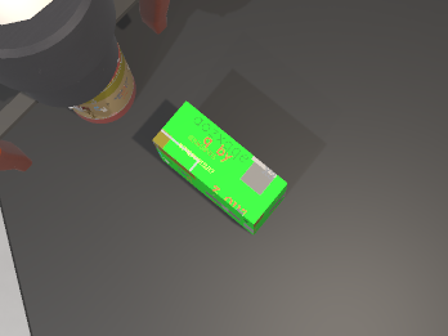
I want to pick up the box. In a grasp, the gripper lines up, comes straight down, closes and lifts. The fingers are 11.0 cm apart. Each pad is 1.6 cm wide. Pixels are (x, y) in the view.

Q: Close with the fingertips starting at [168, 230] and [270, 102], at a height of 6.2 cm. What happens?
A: It's held firmly, and lifts cleanly.
